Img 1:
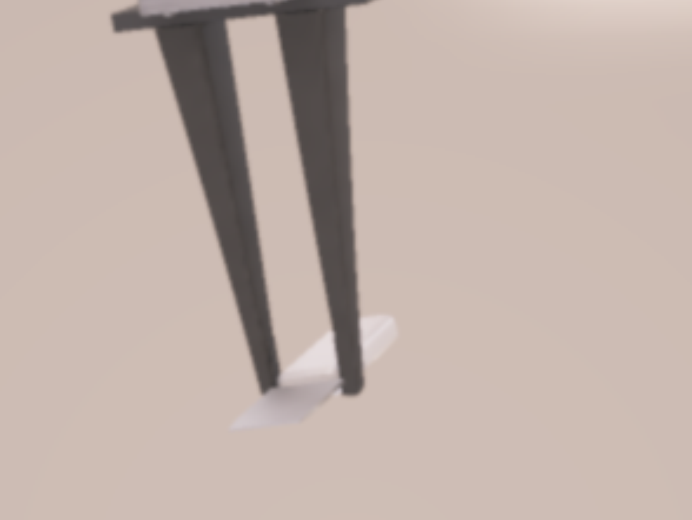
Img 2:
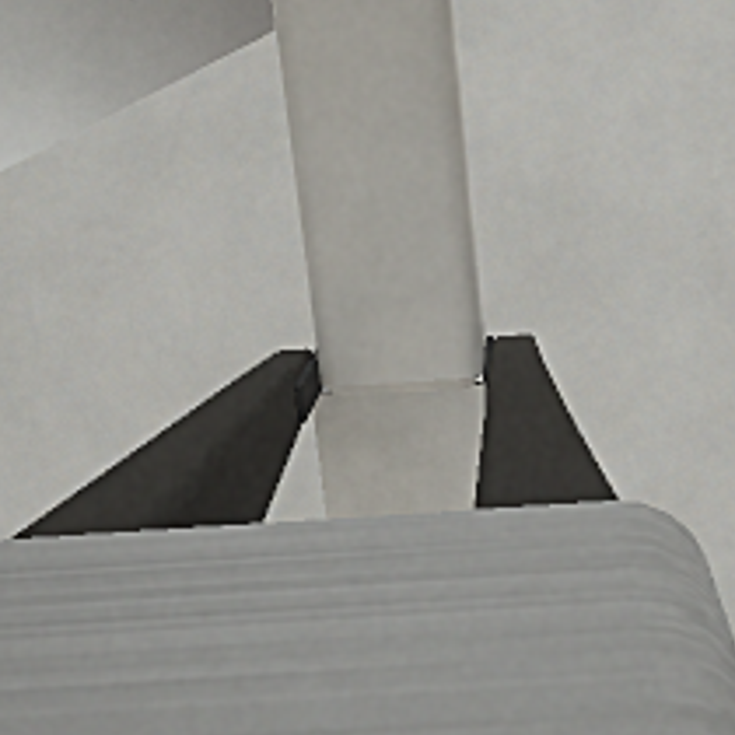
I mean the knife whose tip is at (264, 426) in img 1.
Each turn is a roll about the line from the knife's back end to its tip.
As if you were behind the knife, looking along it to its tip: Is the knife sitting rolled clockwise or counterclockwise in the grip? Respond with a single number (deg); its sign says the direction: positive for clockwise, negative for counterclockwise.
+6
